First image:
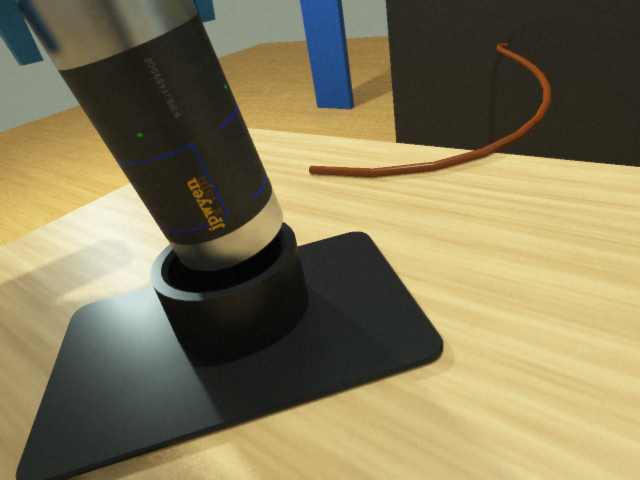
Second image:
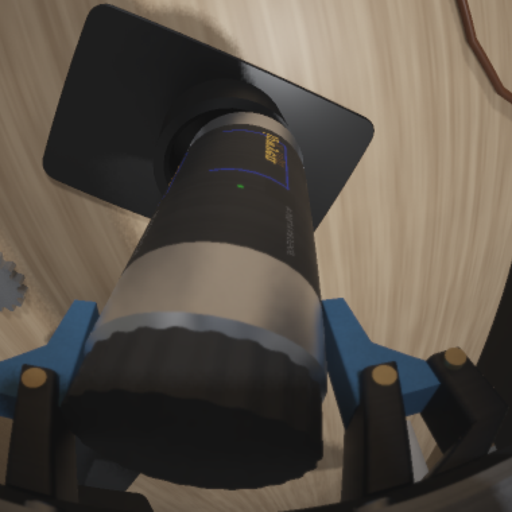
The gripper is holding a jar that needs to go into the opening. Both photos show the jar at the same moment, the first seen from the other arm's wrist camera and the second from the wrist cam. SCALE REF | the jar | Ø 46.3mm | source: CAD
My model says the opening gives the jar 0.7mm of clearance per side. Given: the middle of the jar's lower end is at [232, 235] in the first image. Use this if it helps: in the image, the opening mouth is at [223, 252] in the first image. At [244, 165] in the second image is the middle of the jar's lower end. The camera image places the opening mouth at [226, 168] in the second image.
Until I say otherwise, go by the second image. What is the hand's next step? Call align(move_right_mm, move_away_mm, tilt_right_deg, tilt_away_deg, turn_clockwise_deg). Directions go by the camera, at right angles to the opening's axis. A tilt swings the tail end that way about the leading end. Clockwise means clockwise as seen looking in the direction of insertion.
align(-7.3, 1.7, 9, 2, 0)
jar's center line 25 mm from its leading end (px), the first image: [206, 186]
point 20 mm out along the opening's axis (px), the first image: [209, 209]
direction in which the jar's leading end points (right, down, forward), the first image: [0.29, 0.76, 0.58]
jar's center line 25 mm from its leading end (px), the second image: [239, 197]
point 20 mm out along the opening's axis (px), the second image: [229, 193]
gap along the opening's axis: 3.6 mm
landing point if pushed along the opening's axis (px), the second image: [244, 161]
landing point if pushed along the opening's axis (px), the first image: [235, 242]
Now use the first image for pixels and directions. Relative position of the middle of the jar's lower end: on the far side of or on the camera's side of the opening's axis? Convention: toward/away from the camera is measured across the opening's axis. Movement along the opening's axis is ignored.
far side
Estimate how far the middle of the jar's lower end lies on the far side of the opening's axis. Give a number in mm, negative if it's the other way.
5.0
